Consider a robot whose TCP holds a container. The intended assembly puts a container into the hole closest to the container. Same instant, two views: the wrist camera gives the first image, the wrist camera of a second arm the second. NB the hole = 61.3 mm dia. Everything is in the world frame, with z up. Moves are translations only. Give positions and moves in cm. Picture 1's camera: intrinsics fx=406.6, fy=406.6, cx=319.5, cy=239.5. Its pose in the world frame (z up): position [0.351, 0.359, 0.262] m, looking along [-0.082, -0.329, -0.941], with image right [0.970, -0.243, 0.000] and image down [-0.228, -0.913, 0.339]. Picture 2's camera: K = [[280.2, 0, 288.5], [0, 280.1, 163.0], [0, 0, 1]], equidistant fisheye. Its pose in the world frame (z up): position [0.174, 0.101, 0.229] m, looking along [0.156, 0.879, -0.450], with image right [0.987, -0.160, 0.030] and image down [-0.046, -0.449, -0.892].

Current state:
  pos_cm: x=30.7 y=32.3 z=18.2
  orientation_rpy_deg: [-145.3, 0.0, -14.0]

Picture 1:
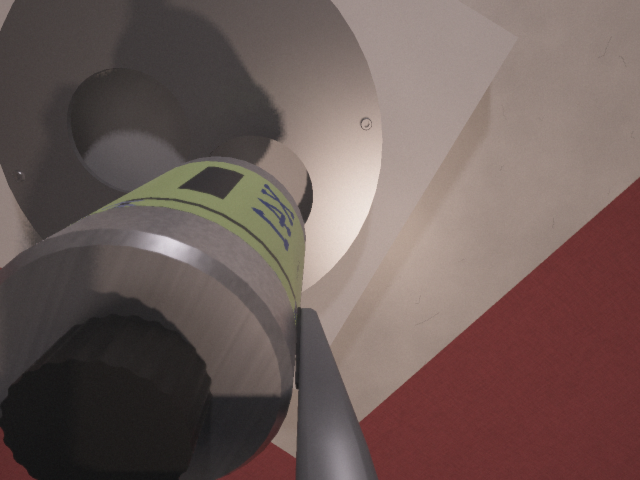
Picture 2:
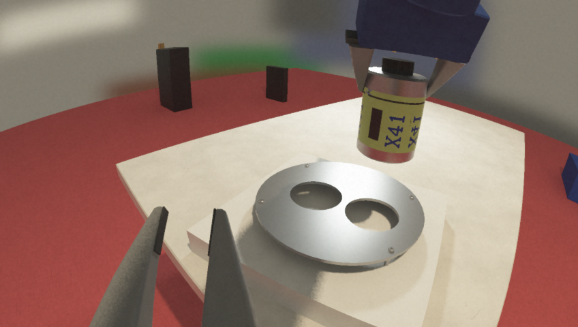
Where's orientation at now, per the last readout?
[-145.3, 0.0, -14.0]
